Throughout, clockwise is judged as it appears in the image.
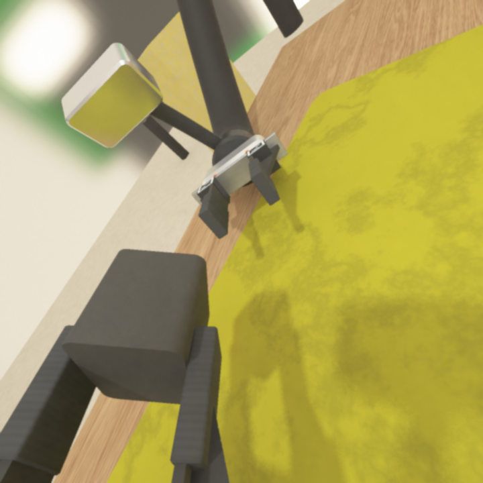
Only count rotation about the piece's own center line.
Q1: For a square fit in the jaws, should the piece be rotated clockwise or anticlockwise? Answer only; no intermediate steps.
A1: anticlockwise
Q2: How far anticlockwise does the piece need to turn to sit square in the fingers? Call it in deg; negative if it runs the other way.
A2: +4
